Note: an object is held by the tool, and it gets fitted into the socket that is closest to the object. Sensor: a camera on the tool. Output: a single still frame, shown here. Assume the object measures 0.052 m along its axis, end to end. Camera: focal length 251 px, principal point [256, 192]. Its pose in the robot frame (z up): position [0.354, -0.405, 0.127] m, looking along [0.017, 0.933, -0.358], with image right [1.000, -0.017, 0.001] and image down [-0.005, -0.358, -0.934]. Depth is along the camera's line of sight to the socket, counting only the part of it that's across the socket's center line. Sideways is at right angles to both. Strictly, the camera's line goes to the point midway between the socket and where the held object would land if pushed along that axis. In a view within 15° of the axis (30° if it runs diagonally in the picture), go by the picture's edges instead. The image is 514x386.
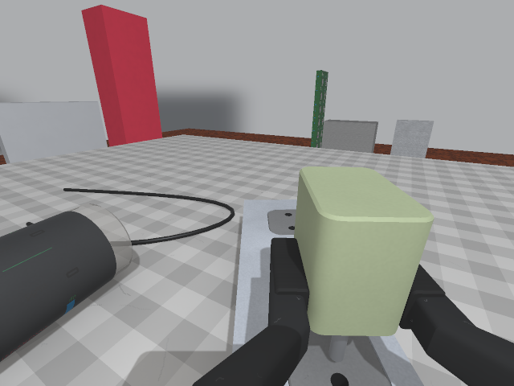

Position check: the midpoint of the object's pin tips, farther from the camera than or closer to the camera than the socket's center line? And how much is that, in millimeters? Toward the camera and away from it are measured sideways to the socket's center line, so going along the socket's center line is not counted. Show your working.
Leading end at [328, 328], socket at [329, 350]
Gap along the axis ≈ 2.3 mm
Pushed straight in, it lands at [327, 333]
Its miss has a component of 15.9 px farther from the camera
Scale that way ≈ 2.58 px/mm
Offset = 15.9 / 2.58 = 6.2 mm
Final answer: farther, 6.2 mm
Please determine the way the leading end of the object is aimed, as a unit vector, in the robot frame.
[-0.01, 0.04, -1.00]
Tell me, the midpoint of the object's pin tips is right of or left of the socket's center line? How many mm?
left, 1.5 mm
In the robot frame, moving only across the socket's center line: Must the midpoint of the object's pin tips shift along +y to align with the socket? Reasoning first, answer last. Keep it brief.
Move right ≈ 1.5 mm, along [0.92, -0.39, 0.00]
Move farther from the camera ≈ -6.2 mm, along [0.39, 0.92, 0.00]
y: 1.5 × -0.39 + -6.2 × 0.92 = -6.3 mm
Final answer: no
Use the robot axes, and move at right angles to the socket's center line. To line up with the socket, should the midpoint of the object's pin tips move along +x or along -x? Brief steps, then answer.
Move right ≈ 1.5 mm, along [0.92, -0.39, 0.00]
Move farther from the camera ≈ -6.2 mm, along [0.39, 0.92, 0.00]
x: 1.5 × 0.92 + -6.2 × 0.39 = -1.0 mm
Final answer: -x
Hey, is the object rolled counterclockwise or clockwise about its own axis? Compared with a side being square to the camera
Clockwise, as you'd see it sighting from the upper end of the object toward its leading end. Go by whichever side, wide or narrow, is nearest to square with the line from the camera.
counterclockwise
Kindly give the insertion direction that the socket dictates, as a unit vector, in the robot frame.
[0.00, 0.00, -1.00]
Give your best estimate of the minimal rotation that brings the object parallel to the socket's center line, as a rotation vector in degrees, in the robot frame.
[-2, -1, 0]
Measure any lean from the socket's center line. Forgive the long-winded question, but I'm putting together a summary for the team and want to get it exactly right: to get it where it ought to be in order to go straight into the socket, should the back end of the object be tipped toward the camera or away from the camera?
Away
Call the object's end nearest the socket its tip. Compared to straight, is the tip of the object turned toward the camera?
No
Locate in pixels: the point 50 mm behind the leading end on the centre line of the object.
[352, 193]
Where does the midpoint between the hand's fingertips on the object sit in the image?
[332, 254]
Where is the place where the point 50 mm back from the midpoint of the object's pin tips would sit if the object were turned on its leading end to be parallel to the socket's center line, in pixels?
[347, 190]
